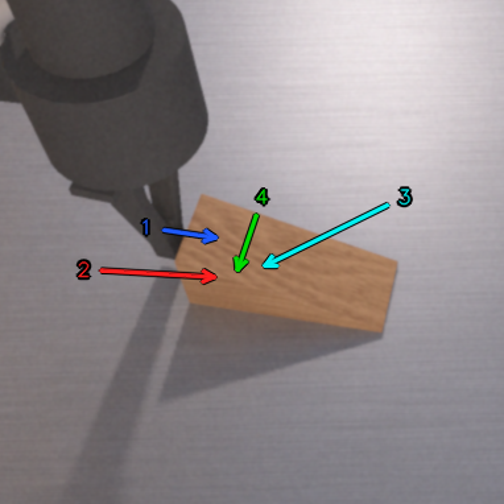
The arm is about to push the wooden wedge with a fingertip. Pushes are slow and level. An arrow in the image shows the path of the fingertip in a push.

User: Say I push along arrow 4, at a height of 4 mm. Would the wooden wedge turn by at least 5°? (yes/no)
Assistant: yes
